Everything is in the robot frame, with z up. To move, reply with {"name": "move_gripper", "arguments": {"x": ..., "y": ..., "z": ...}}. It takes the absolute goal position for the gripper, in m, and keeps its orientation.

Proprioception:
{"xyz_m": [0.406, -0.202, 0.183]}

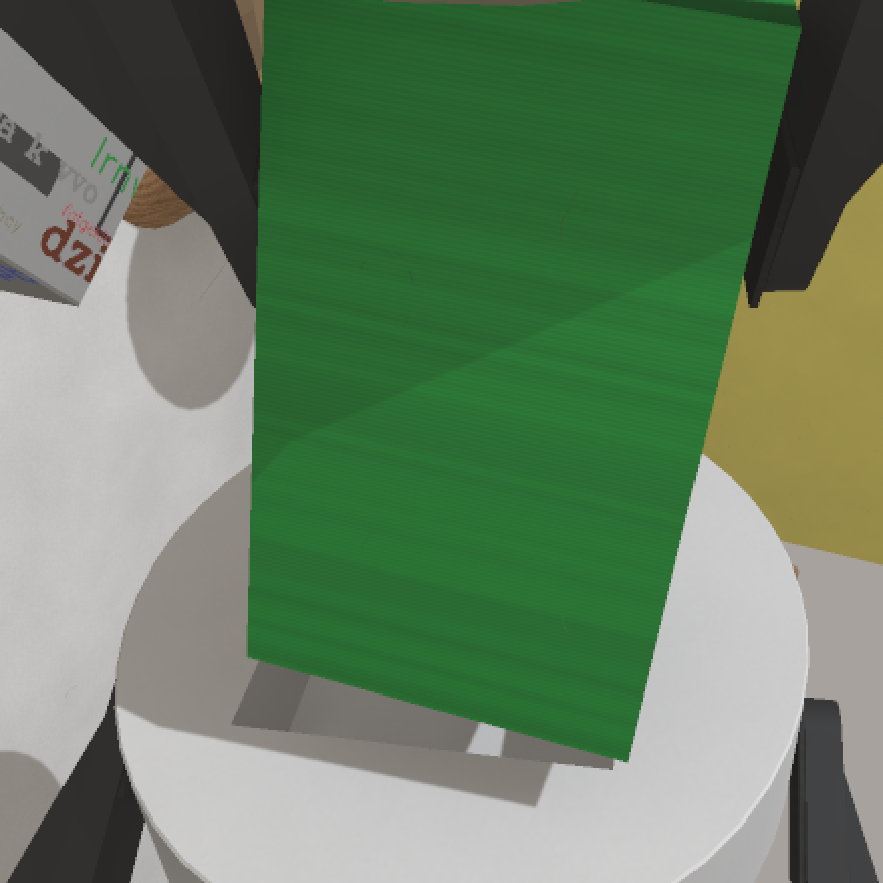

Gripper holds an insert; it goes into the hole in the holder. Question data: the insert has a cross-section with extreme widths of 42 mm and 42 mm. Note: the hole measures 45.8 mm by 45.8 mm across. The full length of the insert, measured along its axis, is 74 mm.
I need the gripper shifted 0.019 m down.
{"name": "move_gripper", "arguments": {"x": 0.406, "y": -0.202, "z": 0.164}}
